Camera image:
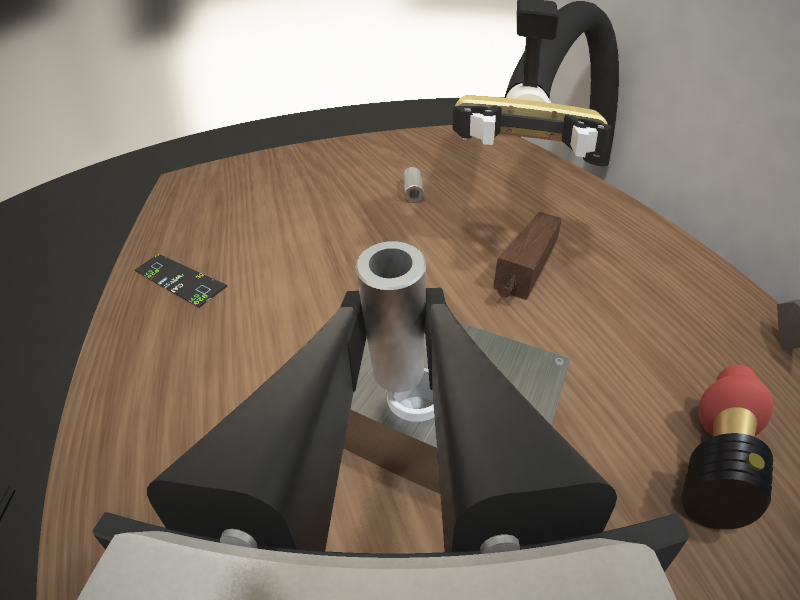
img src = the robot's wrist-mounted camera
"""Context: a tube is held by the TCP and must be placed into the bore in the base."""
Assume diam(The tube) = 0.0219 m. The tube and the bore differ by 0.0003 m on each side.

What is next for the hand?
Swing the tube's top 10° away from the camera, pivoting on its leading end. Move the tube 8.0 mm right and 1.7 mm towards the camera. Then push it straight in.
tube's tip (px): (398, 370)
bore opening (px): (416, 388)
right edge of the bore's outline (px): (441, 388)
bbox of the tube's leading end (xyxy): [373, 349, 423, 392]
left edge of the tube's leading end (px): (373, 370)
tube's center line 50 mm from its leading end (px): (392, 290)
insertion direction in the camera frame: [0.02, 0.78, 0.63]
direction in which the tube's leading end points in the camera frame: [0.04, 0.66, 0.75]
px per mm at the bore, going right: 2.2

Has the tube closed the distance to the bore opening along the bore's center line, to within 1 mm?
no
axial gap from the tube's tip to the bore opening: 11.0 mm
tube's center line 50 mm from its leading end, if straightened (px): (395, 274)
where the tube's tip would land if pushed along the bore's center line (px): (398, 386)
